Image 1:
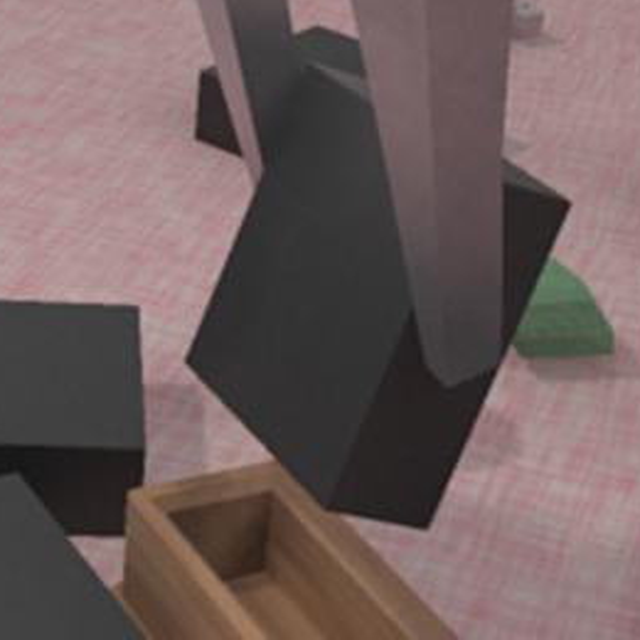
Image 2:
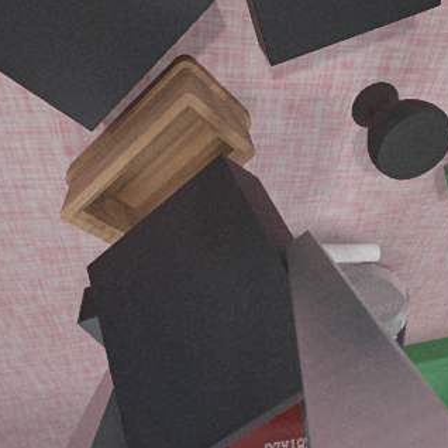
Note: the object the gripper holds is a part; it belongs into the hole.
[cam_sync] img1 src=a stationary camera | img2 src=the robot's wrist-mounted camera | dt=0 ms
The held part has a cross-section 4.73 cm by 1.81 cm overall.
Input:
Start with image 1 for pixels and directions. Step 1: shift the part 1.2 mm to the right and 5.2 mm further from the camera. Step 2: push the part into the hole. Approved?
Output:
Not yet. That move goes the wrong way. Tilt the part's back end 17 degrees to the left and 13 degrees nearer to the camera, pivoting on its leading end. Twist it 3 degrees anticlockwise, as seen from its back end. Shift the part 1.2 mm to the right and 5.2 mm nearer to the camera. Then push it straight in.

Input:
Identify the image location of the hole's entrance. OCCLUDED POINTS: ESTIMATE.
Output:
(295, 574)

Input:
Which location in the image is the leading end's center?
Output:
(299, 443)

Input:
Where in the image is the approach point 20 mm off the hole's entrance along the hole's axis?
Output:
(306, 458)

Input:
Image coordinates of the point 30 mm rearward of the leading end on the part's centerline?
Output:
(377, 260)

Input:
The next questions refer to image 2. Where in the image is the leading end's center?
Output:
(174, 220)

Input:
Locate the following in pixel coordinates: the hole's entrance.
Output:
(157, 184)

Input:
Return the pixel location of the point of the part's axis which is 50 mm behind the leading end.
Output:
(253, 418)

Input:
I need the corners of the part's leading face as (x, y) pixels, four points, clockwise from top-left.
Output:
(86, 265), (220, 152), (257, 176), (137, 273)

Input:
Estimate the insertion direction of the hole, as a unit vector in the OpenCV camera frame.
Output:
[-0.20, -0.59, 0.78]

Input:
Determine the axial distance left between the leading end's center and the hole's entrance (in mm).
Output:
19.3 mm

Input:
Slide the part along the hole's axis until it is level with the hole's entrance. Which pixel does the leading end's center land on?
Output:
(173, 177)

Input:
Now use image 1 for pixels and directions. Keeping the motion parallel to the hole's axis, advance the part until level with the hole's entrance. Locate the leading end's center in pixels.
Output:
(288, 553)

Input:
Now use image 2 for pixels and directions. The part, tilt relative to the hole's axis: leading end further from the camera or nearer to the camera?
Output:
nearer

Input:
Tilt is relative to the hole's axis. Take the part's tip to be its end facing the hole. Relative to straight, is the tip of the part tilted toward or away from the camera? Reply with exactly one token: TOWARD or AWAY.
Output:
TOWARD
